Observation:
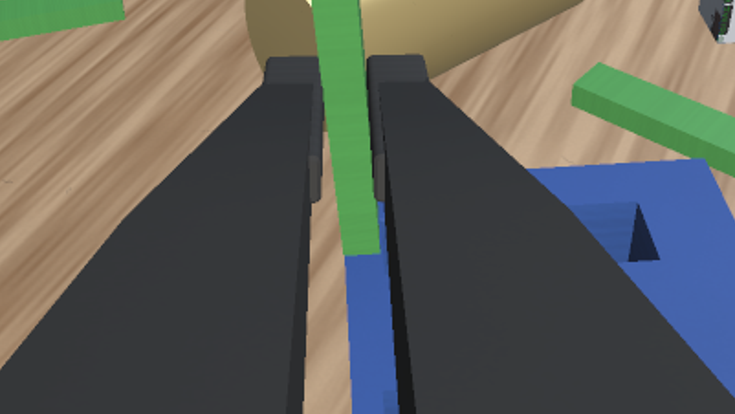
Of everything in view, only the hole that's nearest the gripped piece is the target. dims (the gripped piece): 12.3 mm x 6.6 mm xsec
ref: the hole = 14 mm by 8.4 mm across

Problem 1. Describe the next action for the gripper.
Swing the gripped piece's top 4° to the far side, pivoting on its tip. Shift the gripped piece 8 mm right and 1 mm to the far side. Then push it straight in.
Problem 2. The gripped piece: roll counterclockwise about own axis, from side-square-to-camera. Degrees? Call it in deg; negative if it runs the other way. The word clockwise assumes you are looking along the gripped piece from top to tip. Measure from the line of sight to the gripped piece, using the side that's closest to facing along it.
-3
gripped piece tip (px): (361, 229)
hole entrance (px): (405, 244)
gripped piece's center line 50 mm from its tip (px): (337, 9)
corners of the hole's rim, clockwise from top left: (380, 219), (423, 217), (431, 270), (385, 273)
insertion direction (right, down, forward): [0.05, 0.81, 0.59]
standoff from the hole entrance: 6 mm
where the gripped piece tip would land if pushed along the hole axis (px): (362, 250)
